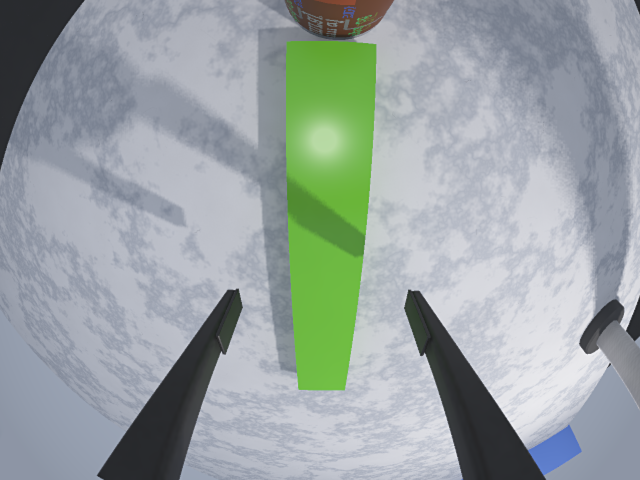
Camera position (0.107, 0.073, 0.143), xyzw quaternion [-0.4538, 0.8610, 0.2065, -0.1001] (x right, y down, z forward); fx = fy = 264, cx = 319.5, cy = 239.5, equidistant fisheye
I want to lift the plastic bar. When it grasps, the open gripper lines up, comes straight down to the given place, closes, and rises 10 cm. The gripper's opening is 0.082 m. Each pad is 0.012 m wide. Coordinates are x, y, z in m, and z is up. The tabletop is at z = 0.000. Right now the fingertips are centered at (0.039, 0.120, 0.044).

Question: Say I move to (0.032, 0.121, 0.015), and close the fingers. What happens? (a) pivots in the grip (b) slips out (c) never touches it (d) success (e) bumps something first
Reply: d

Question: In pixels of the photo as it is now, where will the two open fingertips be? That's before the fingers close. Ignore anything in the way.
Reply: (259, 275) and (395, 276)

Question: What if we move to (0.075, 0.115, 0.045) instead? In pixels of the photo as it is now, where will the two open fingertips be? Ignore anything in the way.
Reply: (197, 241) and (382, 242)

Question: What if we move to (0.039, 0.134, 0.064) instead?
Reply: (211, 334) and (388, 340)

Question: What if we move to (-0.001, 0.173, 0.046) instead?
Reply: (229, 371) and (354, 376)

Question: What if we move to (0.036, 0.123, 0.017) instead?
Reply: (253, 275) and (391, 276)

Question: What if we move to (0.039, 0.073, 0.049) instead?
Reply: (318, 258) and (490, 256)

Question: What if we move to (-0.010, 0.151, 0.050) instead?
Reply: (260, 375) and (392, 375)

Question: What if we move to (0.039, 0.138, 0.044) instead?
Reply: (218, 311) and (374, 315)
